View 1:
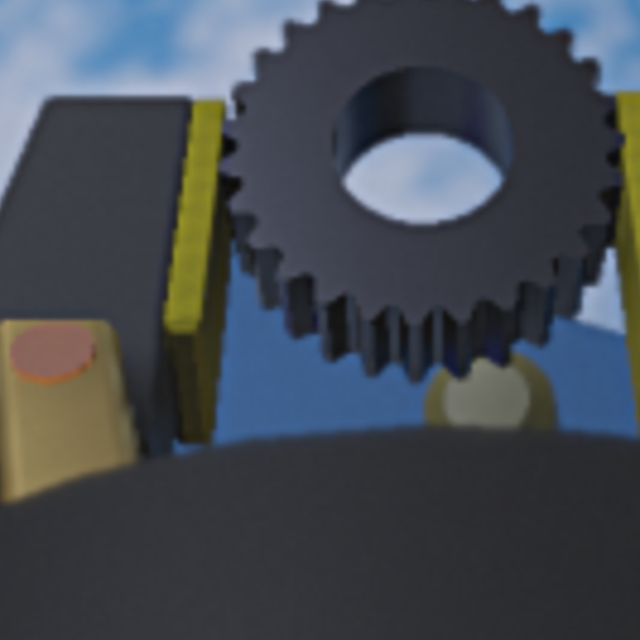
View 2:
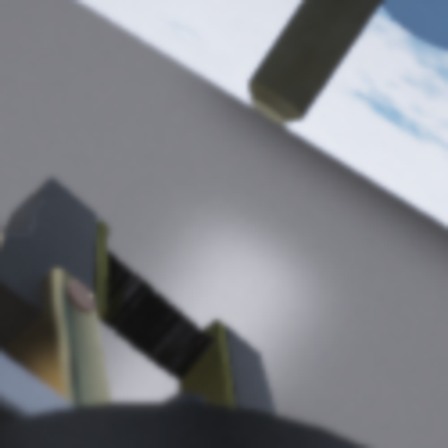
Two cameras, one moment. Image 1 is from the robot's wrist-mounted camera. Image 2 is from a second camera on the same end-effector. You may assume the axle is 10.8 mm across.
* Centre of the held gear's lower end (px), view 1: [423, 208]
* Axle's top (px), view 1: [486, 398]
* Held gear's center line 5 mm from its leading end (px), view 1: [423, 171]
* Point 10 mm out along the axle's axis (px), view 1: [473, 347]
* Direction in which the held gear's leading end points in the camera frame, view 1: [0.00, 0.47, 0.88]
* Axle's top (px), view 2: [267, 112]
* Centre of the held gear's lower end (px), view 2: [155, 289]
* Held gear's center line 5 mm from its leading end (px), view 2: [135, 312]
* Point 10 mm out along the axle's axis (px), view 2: [231, 165]
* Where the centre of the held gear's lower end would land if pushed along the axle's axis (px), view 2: [272, 115]
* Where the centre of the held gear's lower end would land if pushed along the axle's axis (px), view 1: [474, 400]
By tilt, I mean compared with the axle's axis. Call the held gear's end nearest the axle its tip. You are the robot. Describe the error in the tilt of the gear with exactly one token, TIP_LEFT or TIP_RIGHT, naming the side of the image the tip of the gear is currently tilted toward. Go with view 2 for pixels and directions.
TIP_RIGHT
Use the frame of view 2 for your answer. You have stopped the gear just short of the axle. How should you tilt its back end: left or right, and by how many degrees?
Right, 6°
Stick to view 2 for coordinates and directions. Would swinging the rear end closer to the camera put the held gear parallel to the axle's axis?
No
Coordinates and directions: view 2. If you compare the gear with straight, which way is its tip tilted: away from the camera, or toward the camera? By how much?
Away from the camera, 3 degrees
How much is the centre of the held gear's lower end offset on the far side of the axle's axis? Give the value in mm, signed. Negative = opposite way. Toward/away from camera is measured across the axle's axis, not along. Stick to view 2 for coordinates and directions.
0
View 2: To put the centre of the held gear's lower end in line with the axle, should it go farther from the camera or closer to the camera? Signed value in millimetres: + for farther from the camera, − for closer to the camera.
0
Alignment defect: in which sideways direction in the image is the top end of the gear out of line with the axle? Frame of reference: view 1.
Right
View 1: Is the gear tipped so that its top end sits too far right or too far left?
right
